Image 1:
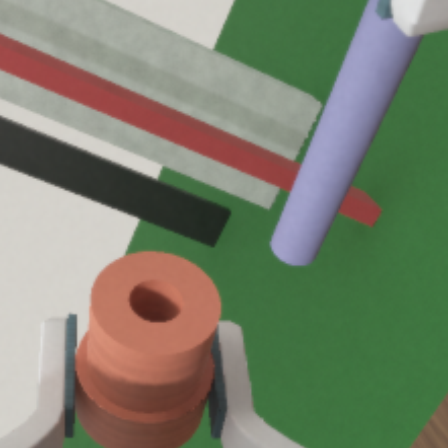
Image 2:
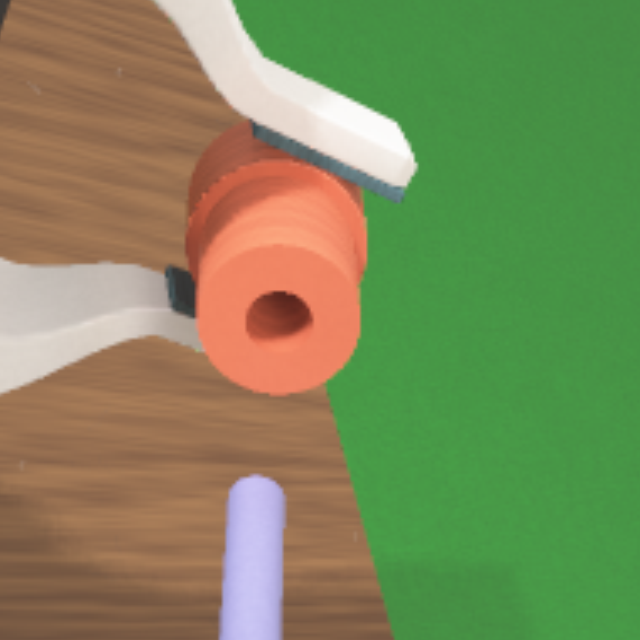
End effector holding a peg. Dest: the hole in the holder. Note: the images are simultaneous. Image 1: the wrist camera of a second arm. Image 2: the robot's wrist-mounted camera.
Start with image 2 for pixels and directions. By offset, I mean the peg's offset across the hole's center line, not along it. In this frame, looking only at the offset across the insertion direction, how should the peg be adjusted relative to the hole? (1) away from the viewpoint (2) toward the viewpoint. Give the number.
2
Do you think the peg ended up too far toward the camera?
No
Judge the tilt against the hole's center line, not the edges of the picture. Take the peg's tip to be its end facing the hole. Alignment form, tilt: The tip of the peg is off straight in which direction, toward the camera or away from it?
The tip is off straight by 2.2° toward the camera.
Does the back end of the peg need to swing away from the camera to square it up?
No
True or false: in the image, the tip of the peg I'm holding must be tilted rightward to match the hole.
False
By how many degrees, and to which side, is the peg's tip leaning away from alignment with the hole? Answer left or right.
2.1 degrees, right
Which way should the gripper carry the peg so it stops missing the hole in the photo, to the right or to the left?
It should carry it to the right.
